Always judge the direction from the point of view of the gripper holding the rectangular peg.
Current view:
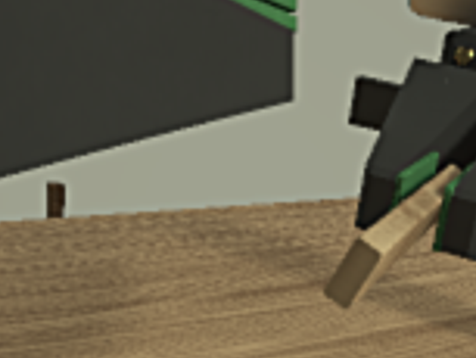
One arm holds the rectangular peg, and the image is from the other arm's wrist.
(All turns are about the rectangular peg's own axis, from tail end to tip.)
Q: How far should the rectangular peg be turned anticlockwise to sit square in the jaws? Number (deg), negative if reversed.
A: -20
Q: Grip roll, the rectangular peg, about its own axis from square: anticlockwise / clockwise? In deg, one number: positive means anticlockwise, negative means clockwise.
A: 20
